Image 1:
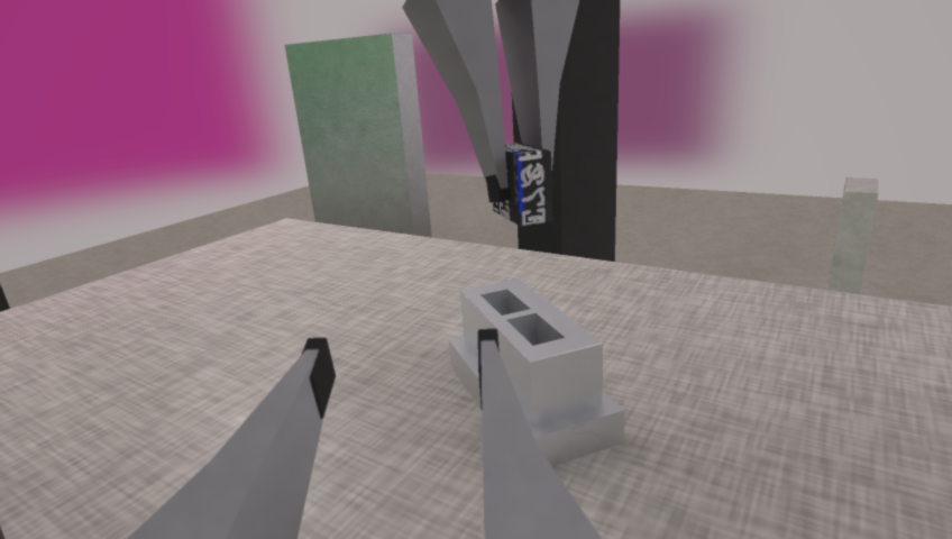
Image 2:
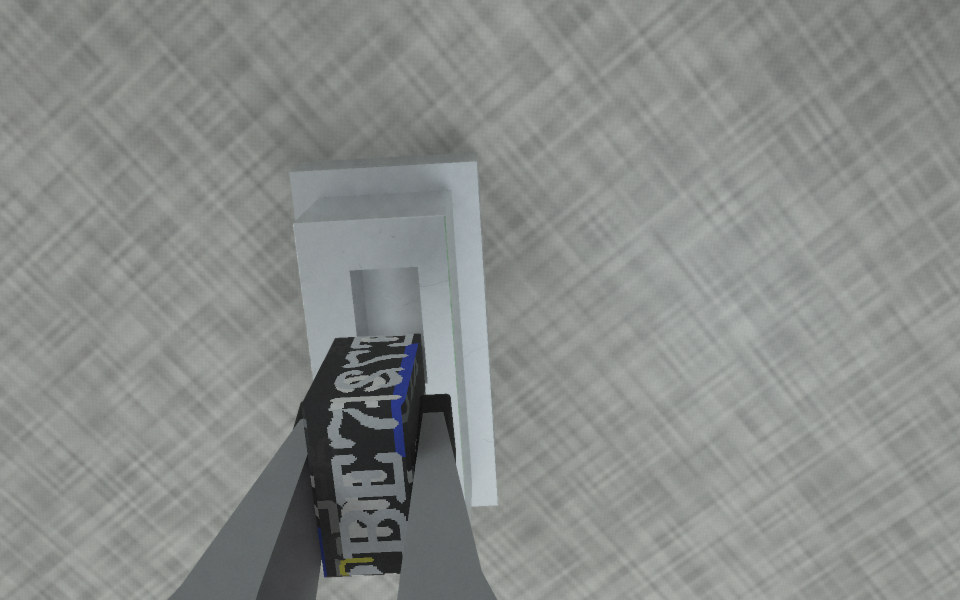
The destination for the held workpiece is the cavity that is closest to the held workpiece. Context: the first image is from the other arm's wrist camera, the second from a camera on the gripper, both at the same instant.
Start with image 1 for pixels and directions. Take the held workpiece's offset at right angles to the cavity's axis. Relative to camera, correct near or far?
Far
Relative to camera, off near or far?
Near
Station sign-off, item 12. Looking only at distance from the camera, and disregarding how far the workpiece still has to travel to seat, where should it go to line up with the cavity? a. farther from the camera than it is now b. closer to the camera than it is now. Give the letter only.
a
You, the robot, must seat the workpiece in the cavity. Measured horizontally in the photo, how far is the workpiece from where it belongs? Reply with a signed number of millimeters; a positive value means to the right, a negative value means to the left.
-4.9 mm
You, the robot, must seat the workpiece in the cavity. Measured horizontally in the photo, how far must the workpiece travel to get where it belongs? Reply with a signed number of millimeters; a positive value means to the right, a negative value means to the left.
+4.9 mm
